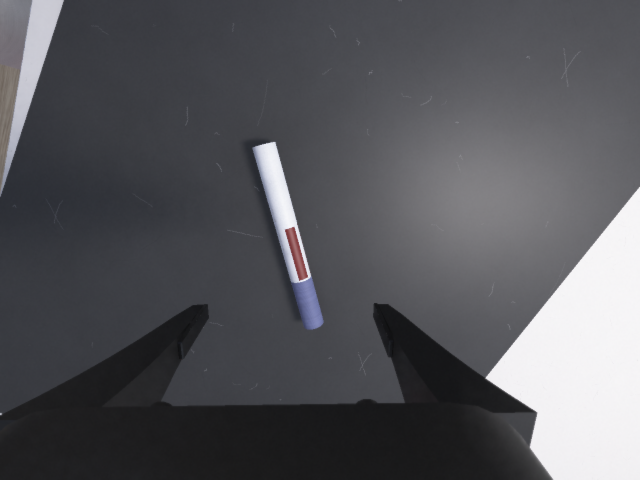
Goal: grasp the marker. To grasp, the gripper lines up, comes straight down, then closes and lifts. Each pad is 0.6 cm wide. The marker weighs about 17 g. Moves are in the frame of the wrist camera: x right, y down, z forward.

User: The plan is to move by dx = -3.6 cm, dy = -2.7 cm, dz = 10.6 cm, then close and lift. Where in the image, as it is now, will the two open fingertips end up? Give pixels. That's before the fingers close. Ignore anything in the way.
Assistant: (209, 241) and (299, 241)

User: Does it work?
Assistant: No
